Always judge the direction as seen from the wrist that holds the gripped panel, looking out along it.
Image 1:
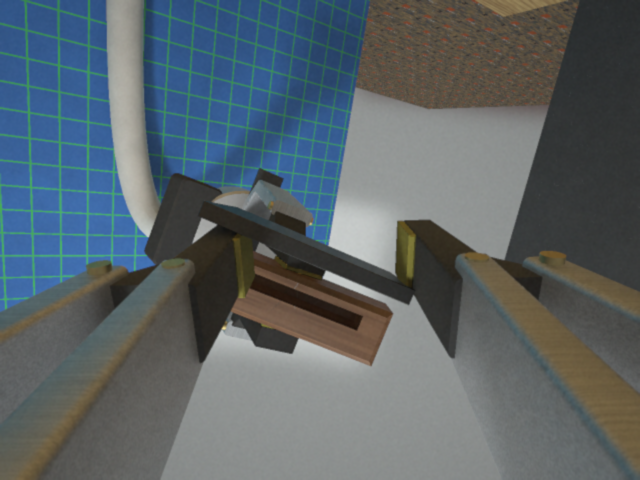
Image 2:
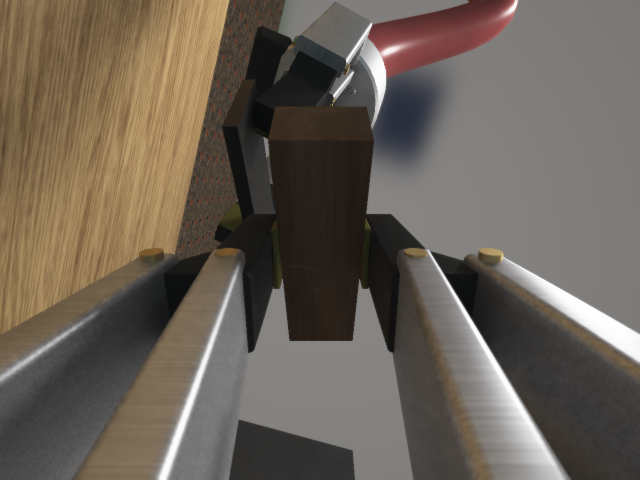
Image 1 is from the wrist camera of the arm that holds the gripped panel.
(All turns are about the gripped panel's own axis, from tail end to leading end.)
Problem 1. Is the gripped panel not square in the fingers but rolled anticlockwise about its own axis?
No
